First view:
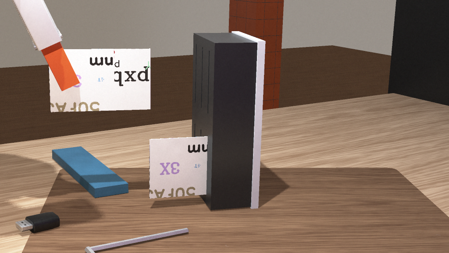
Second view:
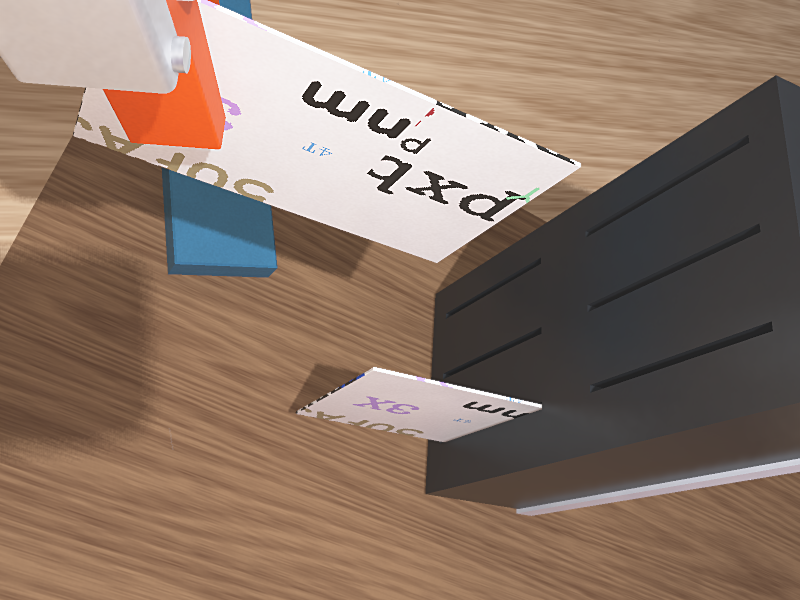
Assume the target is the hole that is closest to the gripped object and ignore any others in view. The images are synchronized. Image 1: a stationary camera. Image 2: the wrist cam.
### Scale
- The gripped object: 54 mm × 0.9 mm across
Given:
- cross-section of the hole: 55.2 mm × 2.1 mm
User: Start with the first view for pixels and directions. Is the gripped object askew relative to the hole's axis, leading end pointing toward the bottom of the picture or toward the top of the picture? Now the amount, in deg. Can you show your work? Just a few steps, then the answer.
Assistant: Leading end at [150, 79]
50 mm back along its center line: [92, 80]
If it were straight, that would be at [92, 80]
The difference has a component of 0.3 px toward the top of the picture
At about 1.17 px/mm, that's 0.3 / 1.17 = 0.3 mm
Its back end leans asin(0.3 / 50) = 0° that way
Final answer: 0°

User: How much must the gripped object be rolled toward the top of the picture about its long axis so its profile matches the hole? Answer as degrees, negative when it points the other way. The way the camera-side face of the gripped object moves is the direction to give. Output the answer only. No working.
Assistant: 2
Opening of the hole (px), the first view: [201, 77]
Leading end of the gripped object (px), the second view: [500, 219]
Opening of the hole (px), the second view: [663, 272]
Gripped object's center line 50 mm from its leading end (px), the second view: [283, 136]
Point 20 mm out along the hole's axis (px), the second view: [597, 251]
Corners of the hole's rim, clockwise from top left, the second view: [588, 304], [758, 223], [759, 232], [588, 311]
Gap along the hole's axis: 46.7 mm
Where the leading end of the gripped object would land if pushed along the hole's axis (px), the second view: [663, 273]
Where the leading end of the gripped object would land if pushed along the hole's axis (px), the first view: [202, 78]
